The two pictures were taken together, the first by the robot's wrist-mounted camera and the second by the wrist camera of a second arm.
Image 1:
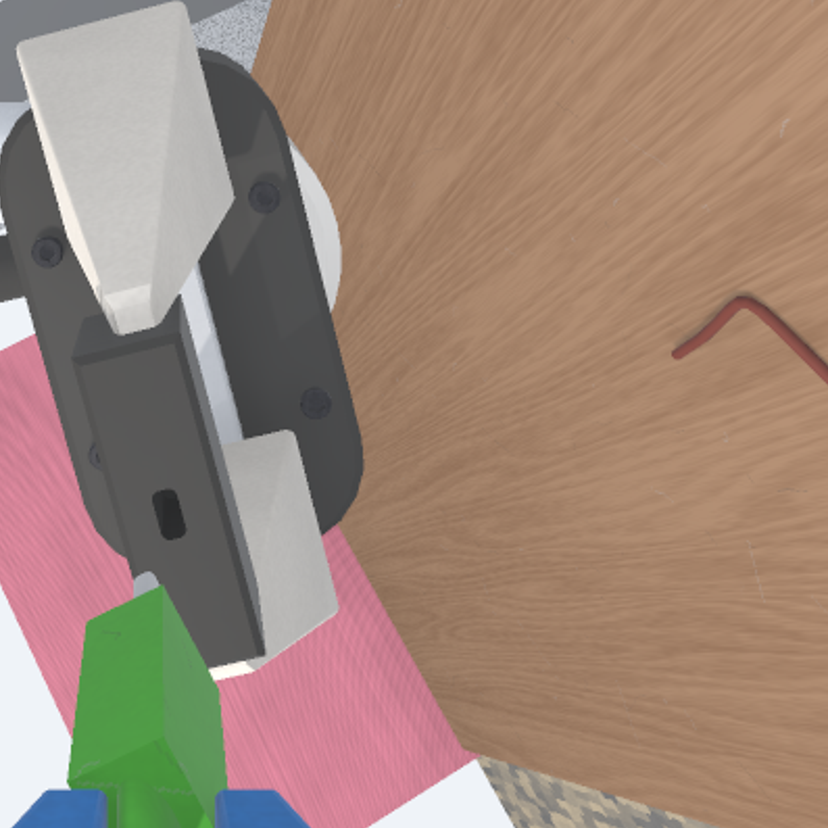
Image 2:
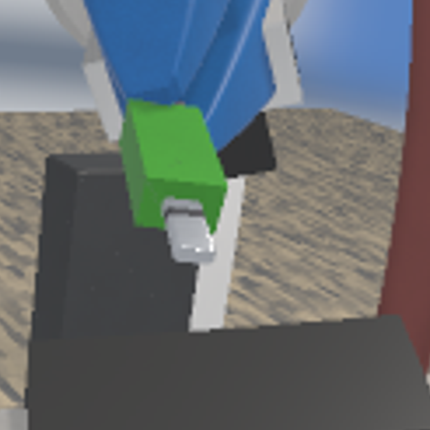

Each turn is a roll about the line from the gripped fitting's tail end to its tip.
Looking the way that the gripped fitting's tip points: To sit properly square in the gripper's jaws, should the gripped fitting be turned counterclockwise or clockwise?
clockwise

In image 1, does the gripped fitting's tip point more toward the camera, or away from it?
away
